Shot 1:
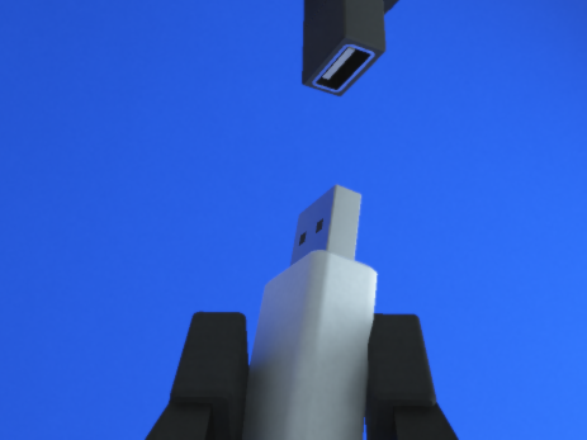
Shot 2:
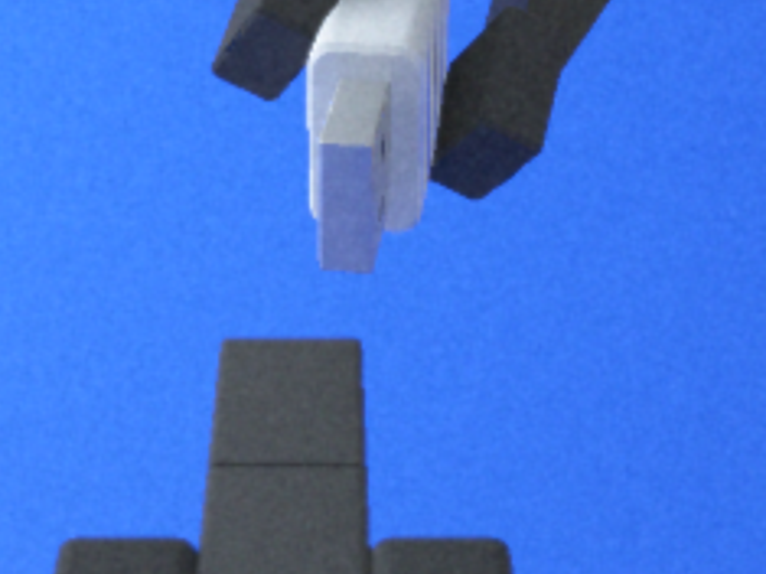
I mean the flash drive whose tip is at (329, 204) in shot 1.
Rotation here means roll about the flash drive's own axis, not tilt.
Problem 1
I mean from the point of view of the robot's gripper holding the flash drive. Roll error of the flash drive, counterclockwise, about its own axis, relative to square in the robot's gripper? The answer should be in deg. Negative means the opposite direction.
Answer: -29
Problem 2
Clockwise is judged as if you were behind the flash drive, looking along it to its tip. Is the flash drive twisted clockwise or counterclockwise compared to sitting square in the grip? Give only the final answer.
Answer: clockwise
